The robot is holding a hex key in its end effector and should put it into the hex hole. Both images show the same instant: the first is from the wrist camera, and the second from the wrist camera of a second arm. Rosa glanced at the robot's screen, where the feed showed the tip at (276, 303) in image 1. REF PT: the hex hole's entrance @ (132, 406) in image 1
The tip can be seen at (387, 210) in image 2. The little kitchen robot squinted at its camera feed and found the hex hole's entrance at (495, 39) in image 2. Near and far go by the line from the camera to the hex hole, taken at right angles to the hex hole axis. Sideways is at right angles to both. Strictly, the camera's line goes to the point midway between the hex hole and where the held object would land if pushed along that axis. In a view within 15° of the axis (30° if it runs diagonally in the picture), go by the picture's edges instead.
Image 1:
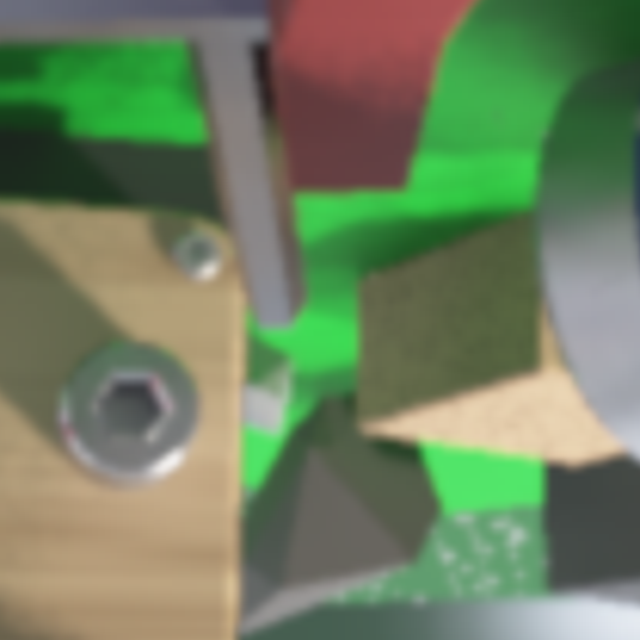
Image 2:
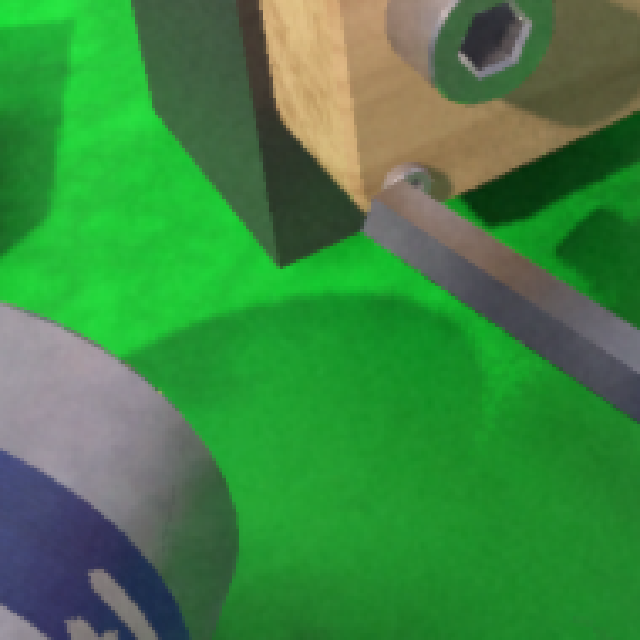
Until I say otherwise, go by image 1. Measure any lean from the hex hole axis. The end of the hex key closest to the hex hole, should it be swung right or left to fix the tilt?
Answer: It should be swung left.

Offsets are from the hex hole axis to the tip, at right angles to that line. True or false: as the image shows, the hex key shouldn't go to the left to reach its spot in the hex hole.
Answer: False

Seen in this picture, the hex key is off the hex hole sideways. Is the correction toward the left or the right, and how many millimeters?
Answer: Toward the left, 8.6 mm

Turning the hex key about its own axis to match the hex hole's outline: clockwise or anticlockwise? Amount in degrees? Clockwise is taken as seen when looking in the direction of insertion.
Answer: clockwise, 1°

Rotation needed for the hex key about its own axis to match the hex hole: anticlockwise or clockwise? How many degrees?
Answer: clockwise, 1°

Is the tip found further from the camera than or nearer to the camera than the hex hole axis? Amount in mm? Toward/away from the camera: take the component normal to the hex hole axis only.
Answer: further, 16.0 mm

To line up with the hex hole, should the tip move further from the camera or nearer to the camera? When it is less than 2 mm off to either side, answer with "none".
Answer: nearer
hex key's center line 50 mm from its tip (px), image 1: (246, 129)
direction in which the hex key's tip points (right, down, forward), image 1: [-0.02, 0.33, 0.95]
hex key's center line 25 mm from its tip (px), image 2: (590, 345)
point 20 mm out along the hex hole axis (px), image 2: (623, 146)
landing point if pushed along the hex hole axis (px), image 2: (371, 192)
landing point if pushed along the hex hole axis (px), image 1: (271, 311)
